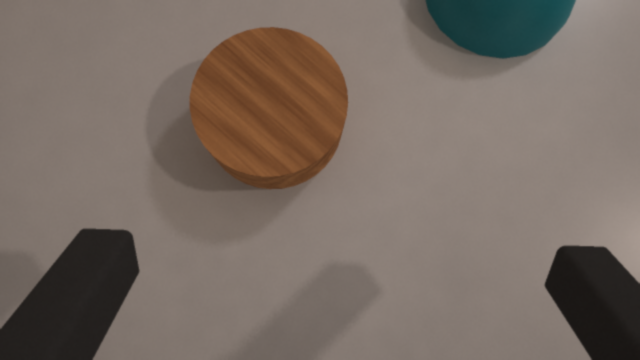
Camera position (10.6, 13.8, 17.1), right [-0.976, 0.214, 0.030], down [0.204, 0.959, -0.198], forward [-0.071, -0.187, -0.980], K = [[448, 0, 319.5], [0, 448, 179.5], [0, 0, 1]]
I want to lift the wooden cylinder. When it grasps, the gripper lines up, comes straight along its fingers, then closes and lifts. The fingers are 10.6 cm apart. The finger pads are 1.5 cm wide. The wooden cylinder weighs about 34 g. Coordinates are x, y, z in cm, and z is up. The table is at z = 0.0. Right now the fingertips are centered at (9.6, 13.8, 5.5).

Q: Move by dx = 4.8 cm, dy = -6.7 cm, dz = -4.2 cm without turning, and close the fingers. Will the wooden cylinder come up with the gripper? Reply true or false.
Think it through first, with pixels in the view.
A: Open fingertips: (23, 104) and (313, 116)
Their height above the table: 1.2 cm
Way in: a finger hits the wooden cylinder at (324, 155).
Answer: false

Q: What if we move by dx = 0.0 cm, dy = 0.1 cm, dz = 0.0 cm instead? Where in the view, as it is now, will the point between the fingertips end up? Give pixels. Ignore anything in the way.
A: (346, 263)

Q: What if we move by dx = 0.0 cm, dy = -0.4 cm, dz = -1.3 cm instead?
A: (338, 246)
